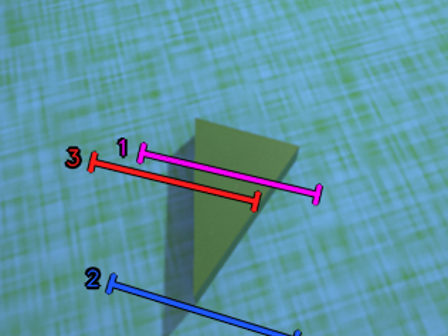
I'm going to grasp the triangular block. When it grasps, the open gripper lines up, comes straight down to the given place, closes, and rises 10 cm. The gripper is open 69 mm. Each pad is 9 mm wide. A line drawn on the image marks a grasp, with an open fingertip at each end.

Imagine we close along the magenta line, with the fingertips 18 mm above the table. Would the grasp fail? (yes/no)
yes
